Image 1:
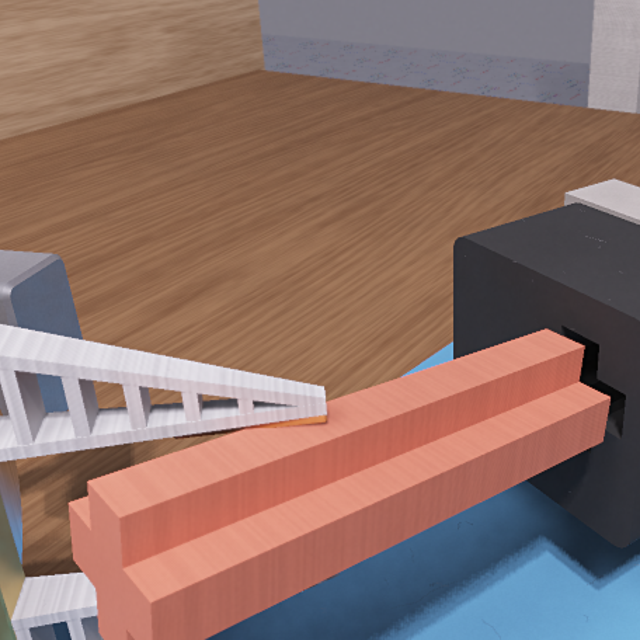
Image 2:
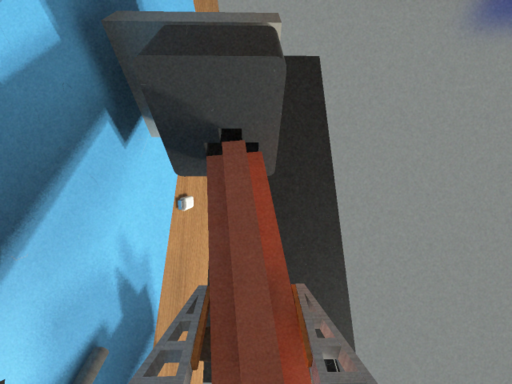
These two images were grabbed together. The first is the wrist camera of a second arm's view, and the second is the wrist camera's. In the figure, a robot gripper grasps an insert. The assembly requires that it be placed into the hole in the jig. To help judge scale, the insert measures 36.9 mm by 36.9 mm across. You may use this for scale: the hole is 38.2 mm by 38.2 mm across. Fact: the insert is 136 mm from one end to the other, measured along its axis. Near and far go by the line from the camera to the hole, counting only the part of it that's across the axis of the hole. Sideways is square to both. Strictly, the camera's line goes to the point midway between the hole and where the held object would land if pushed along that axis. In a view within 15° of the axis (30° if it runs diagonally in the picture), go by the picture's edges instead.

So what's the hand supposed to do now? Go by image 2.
Tilt the insert's back end 8 degrees left and 5 degrees towards the camera, pivoting on its tip. Shift the insert 2.7 mm left and 0.5 mm towards the camera. Then push it straight in.

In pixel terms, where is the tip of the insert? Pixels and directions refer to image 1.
(556, 393)

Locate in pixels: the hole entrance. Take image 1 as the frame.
(576, 389)

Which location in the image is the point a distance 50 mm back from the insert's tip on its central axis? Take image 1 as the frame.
(433, 444)

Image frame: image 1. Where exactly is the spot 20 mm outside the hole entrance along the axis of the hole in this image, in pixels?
(527, 412)

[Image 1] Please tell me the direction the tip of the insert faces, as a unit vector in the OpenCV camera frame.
[0.73, -0.19, 0.65]

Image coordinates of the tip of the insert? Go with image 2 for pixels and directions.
(235, 161)

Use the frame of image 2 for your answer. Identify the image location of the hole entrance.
(231, 151)

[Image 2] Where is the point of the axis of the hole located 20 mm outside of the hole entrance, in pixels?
(230, 171)

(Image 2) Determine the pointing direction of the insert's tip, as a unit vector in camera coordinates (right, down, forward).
[-0.14, -0.83, 0.54]

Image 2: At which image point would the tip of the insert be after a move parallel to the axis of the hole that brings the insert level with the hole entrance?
(235, 152)

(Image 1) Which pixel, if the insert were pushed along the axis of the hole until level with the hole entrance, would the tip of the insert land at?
(578, 383)
